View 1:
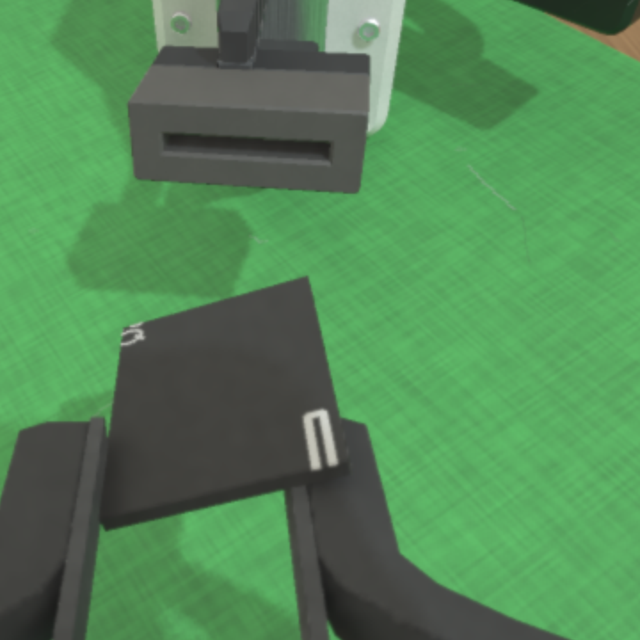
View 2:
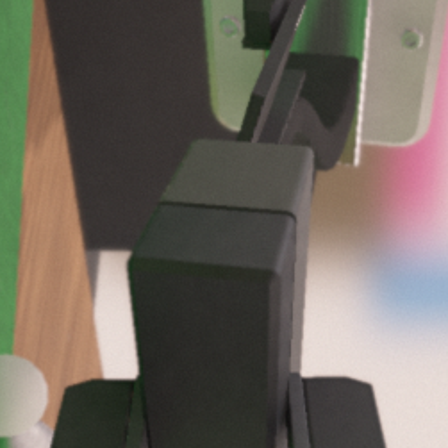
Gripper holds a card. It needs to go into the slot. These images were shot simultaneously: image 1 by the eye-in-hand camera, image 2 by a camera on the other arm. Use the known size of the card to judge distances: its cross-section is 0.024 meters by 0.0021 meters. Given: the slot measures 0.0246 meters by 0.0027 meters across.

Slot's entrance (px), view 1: [244, 148]
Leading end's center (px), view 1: [215, 308]
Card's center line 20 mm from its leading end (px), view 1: [219, 412]
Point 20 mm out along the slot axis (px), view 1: [223, 217]
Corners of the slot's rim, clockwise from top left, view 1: [161, 134], [330, 144], [328, 162], [162, 152]
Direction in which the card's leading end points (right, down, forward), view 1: [-0.01, -0.62, 0.78]
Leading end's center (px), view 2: [236, 164]
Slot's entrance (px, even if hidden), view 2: [251, 282]
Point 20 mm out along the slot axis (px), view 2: [276, 200]
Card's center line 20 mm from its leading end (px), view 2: [266, 92]
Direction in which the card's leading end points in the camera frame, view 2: [-0.26, 0.73, -0.63]
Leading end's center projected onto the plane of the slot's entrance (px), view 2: [189, 273]
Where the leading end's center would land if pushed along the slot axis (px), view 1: [246, 194]

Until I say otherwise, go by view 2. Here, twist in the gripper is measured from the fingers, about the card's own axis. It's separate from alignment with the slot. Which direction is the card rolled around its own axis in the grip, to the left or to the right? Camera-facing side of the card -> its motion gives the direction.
Right

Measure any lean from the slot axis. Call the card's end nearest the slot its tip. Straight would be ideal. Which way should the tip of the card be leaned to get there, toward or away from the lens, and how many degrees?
Toward the lens, 11°

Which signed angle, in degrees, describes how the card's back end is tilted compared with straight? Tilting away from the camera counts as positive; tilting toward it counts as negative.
-11°

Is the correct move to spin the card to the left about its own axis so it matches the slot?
Yes

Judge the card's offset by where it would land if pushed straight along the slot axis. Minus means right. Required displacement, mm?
-7 mm

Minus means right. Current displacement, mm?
7 mm

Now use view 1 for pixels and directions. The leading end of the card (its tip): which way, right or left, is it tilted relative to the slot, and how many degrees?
Left, 9°

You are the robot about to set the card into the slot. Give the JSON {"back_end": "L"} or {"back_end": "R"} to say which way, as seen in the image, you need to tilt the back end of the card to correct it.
{"back_end": "L"}
